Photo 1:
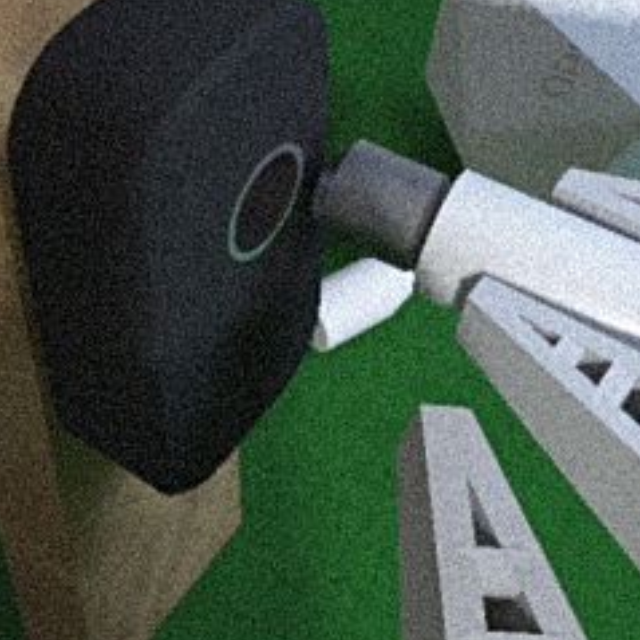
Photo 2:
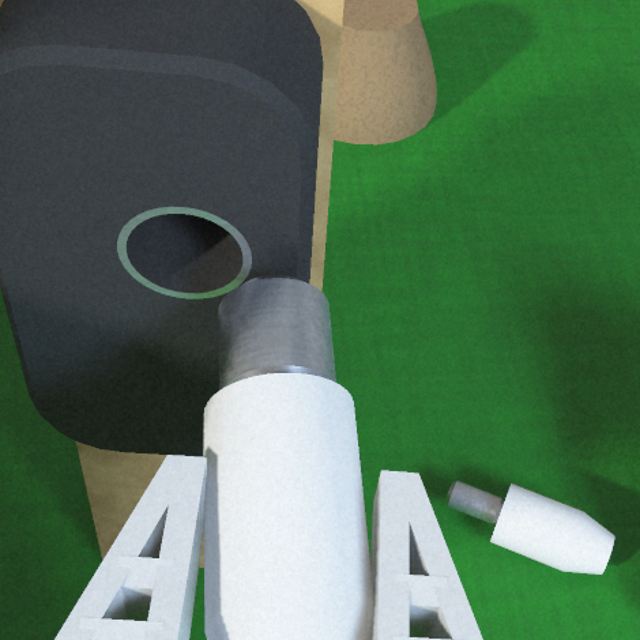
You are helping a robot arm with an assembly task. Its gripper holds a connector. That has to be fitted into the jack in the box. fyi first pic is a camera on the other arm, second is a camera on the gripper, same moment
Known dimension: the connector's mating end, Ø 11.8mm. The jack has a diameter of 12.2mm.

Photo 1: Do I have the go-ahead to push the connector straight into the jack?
No. Tilt the connector's back end 2 degrees down in the image and 9 degrees towards the camera, pivoting on its tip. Shift the connector 5.3 mm down in the image and 8.7 mm towards the camera. Then guide it straight in.
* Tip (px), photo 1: (328, 180)
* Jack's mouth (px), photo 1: (266, 202)
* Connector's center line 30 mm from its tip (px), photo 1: (577, 292)
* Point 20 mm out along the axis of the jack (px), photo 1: (425, 284)
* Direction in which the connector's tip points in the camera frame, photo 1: [-0.87, -0.39, 0.31]
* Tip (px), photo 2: (273, 297)
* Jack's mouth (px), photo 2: (185, 254)
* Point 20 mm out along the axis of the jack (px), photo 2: (154, 411)
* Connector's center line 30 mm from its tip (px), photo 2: (288, 567)
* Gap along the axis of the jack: 1.9 mm
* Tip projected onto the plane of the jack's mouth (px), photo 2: (274, 284)
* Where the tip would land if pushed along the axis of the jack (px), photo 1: (314, 173)
